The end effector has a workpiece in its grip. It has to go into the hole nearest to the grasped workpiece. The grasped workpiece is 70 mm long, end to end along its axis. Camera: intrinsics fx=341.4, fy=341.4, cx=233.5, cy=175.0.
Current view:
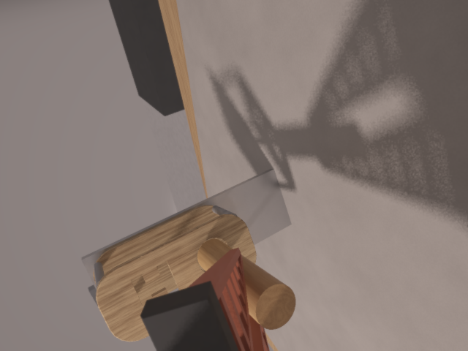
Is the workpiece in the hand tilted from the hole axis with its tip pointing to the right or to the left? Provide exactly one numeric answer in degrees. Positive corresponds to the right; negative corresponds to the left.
0
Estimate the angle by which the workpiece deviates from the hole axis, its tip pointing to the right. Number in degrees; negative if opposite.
0
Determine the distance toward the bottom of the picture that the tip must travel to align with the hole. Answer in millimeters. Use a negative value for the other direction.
1.7
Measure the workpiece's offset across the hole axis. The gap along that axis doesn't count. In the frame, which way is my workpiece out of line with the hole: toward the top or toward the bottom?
top
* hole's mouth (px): (213, 255)
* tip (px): (212, 254)
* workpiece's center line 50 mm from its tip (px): (252, 287)
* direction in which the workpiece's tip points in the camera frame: [-0.42, -0.08, 0.91]
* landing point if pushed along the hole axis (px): (210, 253)
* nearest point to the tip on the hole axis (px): (215, 256)
